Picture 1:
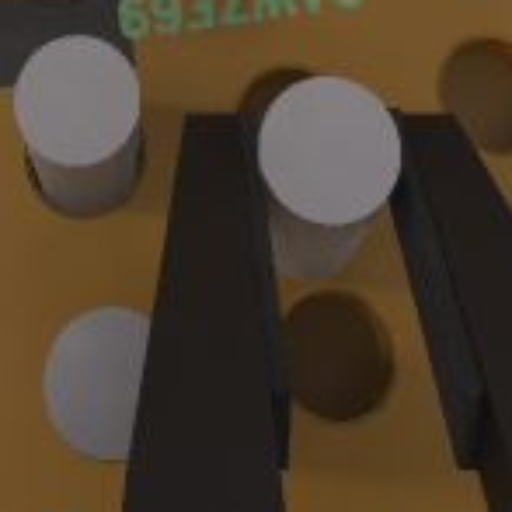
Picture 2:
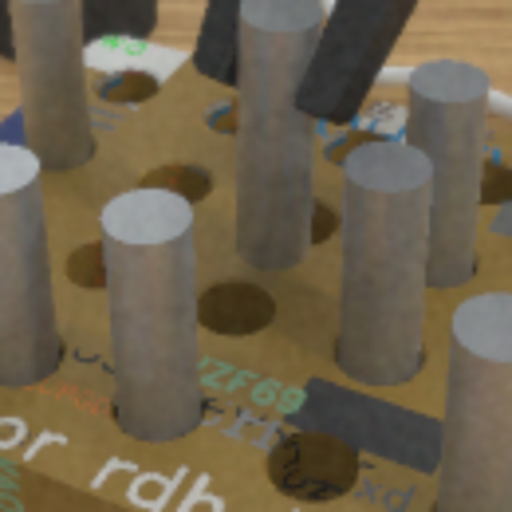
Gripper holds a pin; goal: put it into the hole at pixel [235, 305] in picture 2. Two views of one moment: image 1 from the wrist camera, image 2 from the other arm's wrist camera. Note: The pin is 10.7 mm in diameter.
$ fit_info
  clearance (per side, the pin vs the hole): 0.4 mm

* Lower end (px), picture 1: (304, 221)
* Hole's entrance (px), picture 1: (293, 123)
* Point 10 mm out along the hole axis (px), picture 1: (302, 106)
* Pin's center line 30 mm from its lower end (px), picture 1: (322, 170)
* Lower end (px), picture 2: (272, 245)
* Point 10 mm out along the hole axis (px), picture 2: (233, 249)
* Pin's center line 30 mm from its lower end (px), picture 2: (279, 72)
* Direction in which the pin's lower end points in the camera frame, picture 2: [0.00, 0.82, 0.57]
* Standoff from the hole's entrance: 4 mm
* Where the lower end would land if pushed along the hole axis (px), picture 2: (272, 267)
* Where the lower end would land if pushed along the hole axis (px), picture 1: (300, 225)
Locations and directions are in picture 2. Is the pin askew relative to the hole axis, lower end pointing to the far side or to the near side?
Far side
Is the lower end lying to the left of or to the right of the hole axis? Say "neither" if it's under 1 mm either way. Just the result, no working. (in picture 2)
Right
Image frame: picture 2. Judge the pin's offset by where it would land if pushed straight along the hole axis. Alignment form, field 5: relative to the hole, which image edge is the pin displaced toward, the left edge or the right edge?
Right edge
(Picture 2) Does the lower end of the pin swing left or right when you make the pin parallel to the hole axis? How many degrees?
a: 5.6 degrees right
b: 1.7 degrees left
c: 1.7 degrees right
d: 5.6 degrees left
c
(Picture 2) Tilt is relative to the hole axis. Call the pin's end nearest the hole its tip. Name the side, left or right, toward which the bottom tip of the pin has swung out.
left
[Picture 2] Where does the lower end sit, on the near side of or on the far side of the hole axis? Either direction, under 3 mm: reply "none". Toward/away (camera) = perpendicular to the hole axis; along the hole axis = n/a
Far side
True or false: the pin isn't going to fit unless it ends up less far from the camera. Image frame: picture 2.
True
